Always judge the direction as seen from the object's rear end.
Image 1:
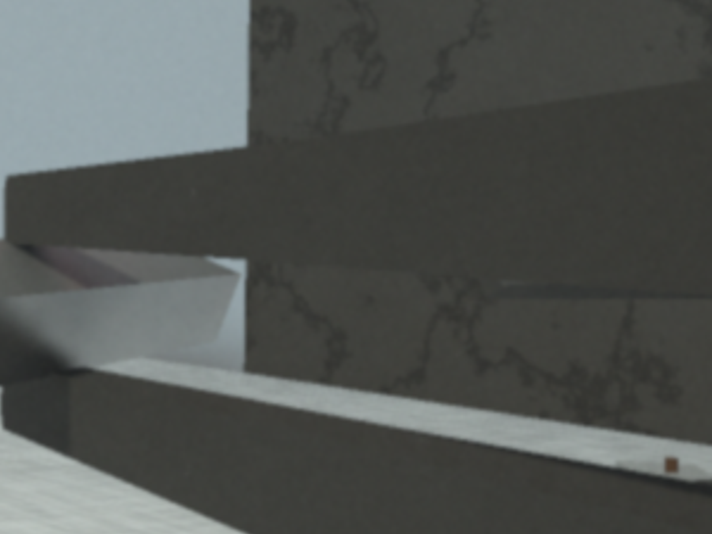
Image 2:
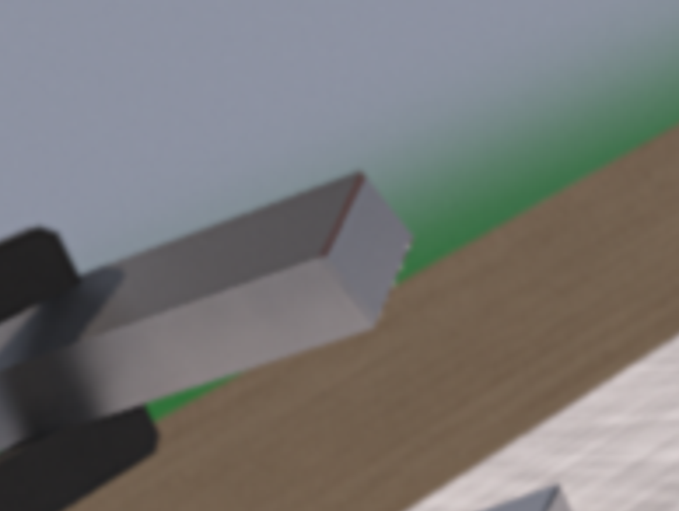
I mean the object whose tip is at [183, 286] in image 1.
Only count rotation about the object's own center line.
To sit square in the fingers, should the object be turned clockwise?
no
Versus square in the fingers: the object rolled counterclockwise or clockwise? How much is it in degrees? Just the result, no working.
21° clockwise
